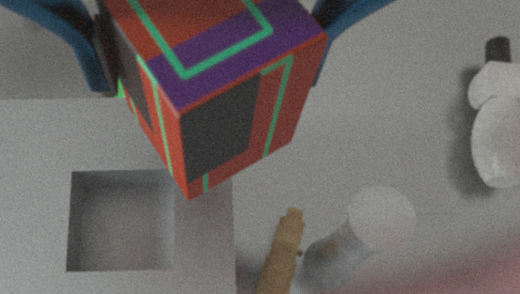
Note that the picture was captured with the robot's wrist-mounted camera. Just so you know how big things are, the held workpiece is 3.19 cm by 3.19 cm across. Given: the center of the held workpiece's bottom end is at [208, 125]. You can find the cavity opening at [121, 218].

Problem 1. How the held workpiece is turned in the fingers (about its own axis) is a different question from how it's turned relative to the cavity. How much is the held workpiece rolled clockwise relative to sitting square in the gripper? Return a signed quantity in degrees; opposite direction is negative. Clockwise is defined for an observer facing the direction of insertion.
-30
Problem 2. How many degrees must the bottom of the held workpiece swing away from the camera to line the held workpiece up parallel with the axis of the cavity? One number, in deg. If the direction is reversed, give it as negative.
0
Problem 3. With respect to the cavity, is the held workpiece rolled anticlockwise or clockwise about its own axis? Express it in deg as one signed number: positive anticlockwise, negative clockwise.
30
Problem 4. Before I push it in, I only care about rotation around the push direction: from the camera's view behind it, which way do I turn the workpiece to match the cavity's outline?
Clockwise
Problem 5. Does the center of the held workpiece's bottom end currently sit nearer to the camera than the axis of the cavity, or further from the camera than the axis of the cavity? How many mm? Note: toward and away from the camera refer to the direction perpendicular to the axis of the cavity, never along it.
11.0 mm further
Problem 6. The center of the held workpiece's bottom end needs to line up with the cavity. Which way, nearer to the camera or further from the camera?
Nearer
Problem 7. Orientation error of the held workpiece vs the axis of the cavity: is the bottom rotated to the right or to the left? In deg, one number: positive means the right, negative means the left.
0
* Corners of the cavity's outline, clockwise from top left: [71, 171], [174, 168], [174, 269], [65, 272]
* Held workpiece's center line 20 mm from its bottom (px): [208, 84]
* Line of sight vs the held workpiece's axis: 28°
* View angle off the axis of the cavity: 20°
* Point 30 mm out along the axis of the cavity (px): [101, 184]
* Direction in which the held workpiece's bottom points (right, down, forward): [0.00, 0.29, 0.96]
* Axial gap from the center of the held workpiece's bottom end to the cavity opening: 26.7 mm
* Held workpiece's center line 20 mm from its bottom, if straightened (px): [208, 84]
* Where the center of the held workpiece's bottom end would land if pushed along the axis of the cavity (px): [208, 164]
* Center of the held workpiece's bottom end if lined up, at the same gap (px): [103, 189]
